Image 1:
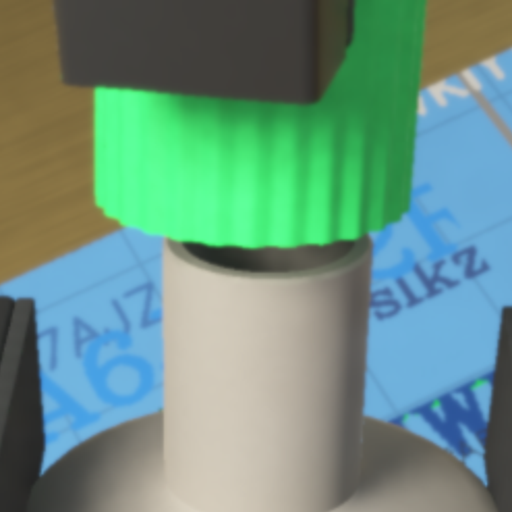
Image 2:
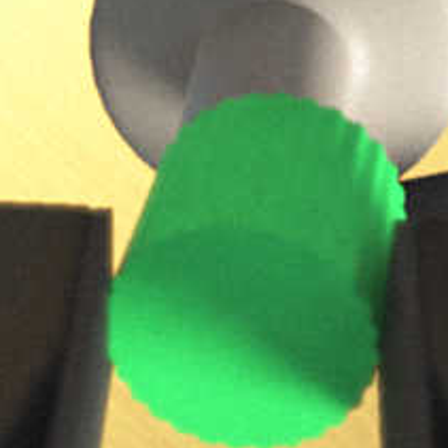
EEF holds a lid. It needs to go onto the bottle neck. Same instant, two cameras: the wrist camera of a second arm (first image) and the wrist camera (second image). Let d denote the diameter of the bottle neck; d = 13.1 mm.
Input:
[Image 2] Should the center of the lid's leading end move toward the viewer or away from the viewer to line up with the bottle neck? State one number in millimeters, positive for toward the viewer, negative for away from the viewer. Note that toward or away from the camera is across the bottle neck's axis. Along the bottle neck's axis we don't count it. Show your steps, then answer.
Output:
Image 2: leading end at (277, 204), bottle neck at (254, 173)
Image 1: leading end at (252, 197), bottle neck at (267, 238)
Let g be the gap along the axis, d the offset away from image 2's camera, and s the offset to the right in image 2
s ≈ 2.1 mm
In image 2 it looks 2.0 mm out along the axis: 0.52 g + 0.86 d - 0.01 s = 2.0
In image 1 it looks 2.4 mm out along the axis: 0.93 g + 0.12 d - 0.36 s = 2.4
Solving: g = 3.4 mm, d = 0.3 mm
=> +0.3
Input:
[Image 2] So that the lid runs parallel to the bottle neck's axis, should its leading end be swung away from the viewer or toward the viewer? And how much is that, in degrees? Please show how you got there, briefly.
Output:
If it were straight, the lid would be seen about 32° from end-on
It's seen about 33° from end-on
Its rear end leans 33 - 32 = 1° away from the viewer, so its leading end points toward the viewer
=> Away, 1°
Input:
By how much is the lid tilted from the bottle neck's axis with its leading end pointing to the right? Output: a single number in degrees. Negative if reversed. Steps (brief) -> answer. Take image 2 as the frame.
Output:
Leading end at (277, 204)
10 mm back along its center line: (256, 278)
If it were straight, that would be at (266, 279)
The difference has a component of 10.1 px to the left
At about 14.22 px/mm, that's 10.1 / 14.22 = 0.7 mm
Its rear end leans asin(0.7 / 10) = 4° that way, so its leading end points to the right
=> +4
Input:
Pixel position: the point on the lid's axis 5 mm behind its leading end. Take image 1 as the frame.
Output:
(255, 114)
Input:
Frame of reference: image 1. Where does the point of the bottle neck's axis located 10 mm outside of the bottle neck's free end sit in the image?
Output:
(271, 78)
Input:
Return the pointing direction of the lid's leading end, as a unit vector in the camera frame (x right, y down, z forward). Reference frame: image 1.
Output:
[0.00, 0.90, 0.44]
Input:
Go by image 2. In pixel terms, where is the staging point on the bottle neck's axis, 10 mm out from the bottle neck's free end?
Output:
(242, 245)
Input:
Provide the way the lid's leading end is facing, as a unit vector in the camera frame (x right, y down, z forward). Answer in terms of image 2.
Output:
[0.24, -0.61, 0.76]
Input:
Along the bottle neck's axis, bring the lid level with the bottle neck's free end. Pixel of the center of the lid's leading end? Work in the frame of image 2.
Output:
(281, 181)
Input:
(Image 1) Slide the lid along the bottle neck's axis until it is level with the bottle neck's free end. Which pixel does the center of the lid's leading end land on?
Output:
(251, 250)
